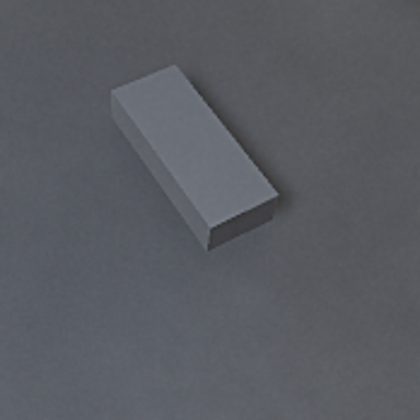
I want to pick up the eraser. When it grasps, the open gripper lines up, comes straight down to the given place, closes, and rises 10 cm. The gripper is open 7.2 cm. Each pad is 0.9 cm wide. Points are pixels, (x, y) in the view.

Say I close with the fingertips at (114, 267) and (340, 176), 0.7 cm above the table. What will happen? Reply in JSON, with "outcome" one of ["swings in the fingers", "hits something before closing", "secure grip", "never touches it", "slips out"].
{"outcome": "secure grip"}
